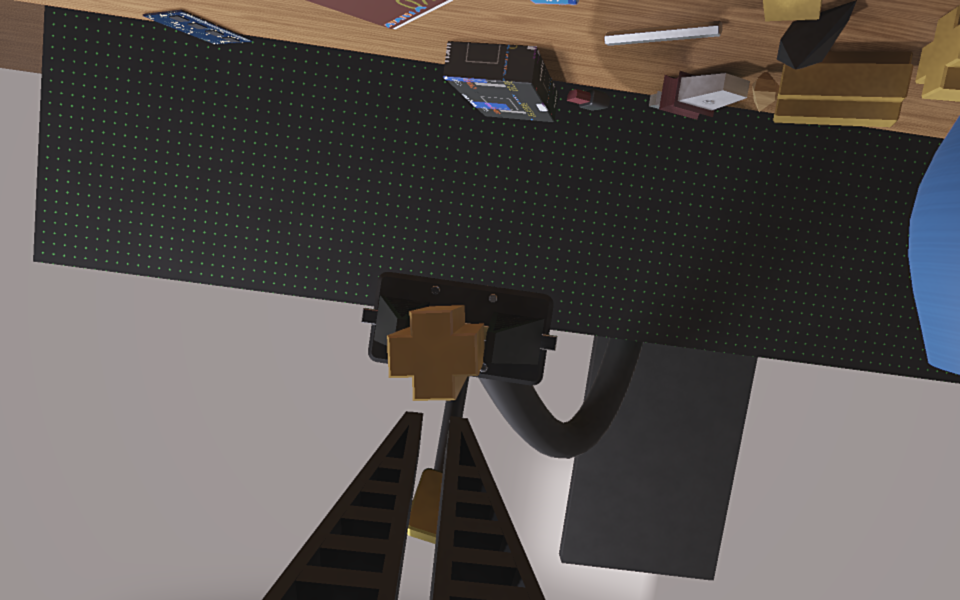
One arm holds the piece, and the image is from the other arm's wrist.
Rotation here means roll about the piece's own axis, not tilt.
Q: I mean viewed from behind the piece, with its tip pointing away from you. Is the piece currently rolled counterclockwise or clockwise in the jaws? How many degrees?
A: clockwise, 10°
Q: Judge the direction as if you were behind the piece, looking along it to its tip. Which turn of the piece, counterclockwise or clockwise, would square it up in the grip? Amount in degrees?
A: counterclockwise, 10°
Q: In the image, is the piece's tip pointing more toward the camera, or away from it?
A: toward
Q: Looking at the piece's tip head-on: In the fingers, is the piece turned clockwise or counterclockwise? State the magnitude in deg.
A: counterclockwise, 10°
